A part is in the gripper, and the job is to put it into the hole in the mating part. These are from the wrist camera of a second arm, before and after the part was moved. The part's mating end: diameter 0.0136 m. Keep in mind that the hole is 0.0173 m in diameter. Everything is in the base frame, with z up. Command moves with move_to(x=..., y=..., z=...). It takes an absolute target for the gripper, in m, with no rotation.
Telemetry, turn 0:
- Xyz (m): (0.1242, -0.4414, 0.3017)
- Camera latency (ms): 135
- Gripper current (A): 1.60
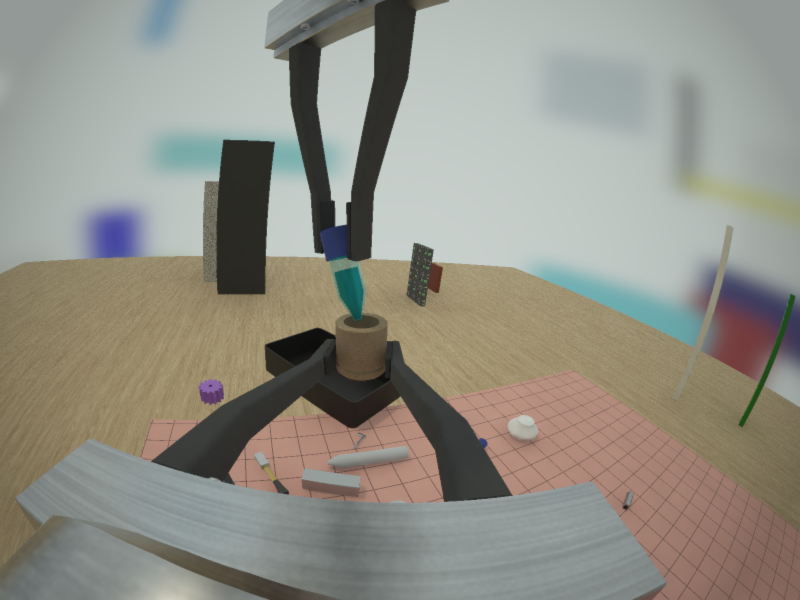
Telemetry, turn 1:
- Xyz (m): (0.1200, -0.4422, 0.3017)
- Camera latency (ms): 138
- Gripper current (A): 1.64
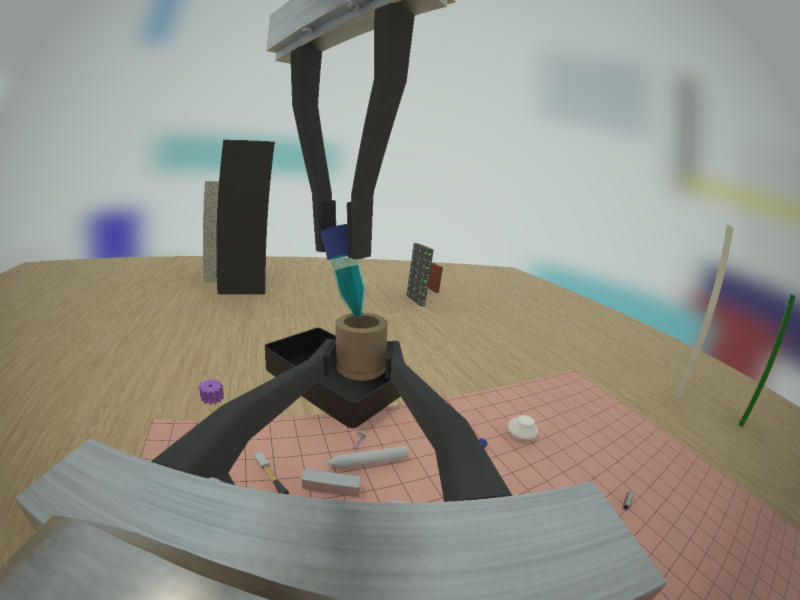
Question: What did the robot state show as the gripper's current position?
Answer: (0.1200, -0.4422, 0.3017)
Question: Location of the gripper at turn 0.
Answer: (0.1242, -0.4414, 0.3017)
